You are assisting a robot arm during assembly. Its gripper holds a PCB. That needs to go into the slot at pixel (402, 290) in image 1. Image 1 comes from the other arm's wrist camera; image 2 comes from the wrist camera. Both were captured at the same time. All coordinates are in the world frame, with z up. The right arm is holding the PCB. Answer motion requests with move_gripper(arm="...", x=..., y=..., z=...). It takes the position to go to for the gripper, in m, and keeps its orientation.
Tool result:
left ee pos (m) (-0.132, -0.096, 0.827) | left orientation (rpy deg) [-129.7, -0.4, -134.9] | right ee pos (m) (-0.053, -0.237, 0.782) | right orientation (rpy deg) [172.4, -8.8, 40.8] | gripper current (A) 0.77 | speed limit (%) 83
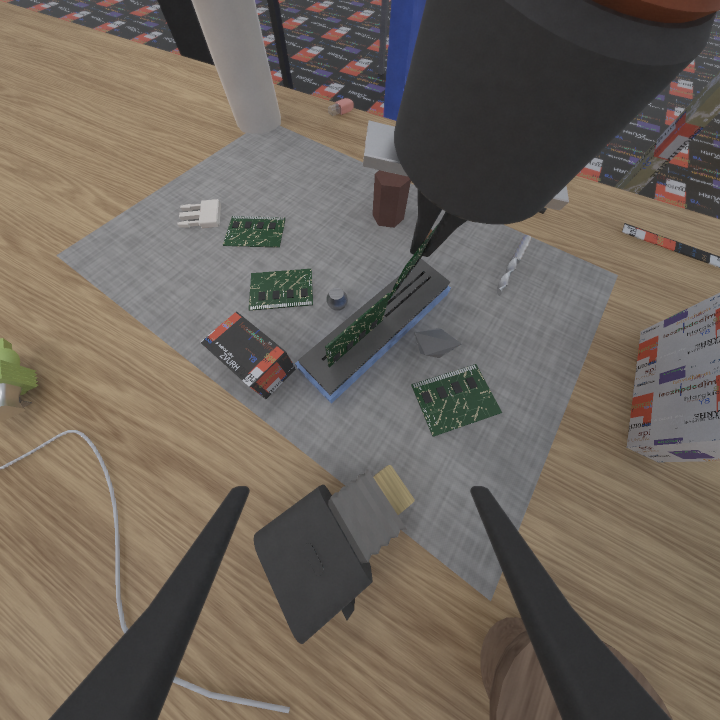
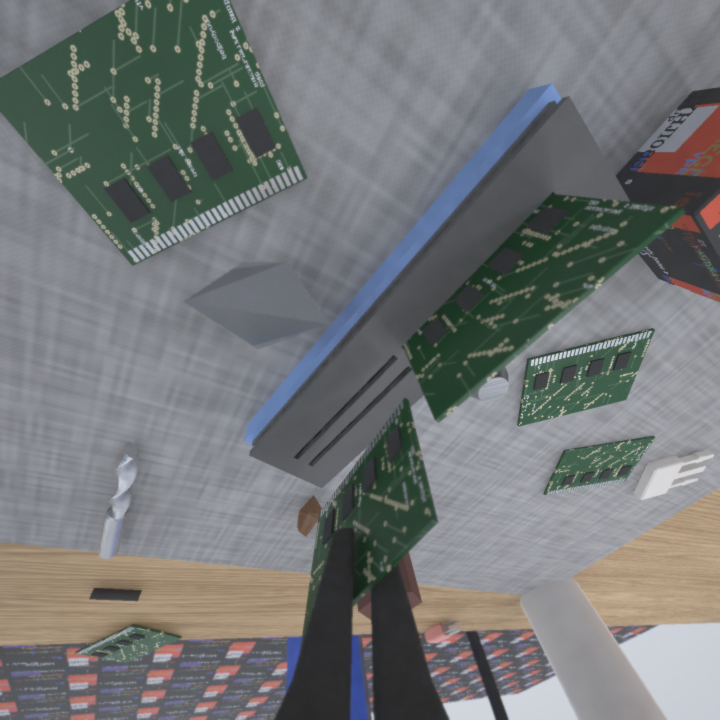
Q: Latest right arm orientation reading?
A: [172.4, -8.8, 40.8]
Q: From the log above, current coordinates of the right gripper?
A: (-0.053, -0.237, 0.782)
